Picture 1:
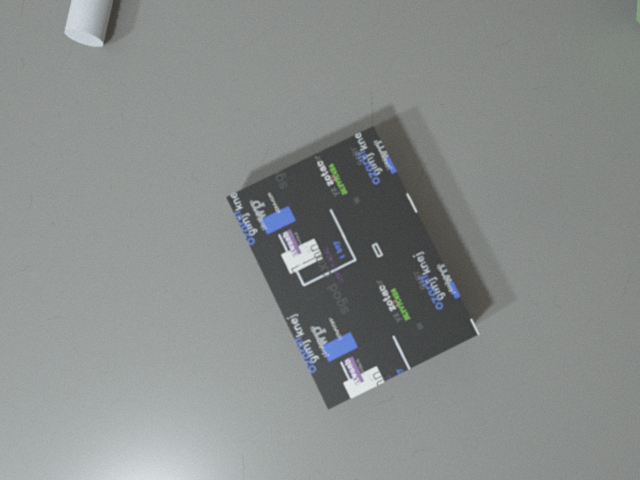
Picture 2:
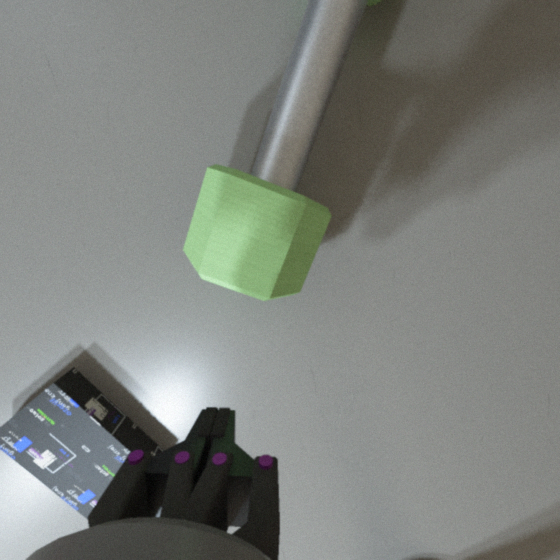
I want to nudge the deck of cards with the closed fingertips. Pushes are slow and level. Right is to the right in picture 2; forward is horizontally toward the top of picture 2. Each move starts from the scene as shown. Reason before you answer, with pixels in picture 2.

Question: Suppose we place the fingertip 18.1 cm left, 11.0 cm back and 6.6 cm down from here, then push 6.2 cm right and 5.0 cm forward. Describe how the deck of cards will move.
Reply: Center of mass: [83, 447]
Path: [0, 488] to [72, 432]
Looking along the push, its line passes 1.4 cm left of the center of mass.
Pushing on the left turns it clockwise.
Answer: It slides, and turns clockwise by about 35° (seen from above).

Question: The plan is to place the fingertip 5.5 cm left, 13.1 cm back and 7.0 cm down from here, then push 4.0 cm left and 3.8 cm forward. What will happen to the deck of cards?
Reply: Center of mass: [83, 447]
Path: [174, 505] to [116, 464]
The line of the push goes through the center of mass.
That leaves almost no lever to turn it.
Answer: It slides along with almost no turn.

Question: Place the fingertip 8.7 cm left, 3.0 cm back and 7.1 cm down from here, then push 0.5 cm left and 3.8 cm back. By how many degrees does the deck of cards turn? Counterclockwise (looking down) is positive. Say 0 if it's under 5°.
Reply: Center of mass: [83, 447]
Path: [116, 389] to [116, 436]
Looking along the push, its line passes 2.2 cm left of the center of mass.
Pushing on the left turns it clockwise.
Answer: -20
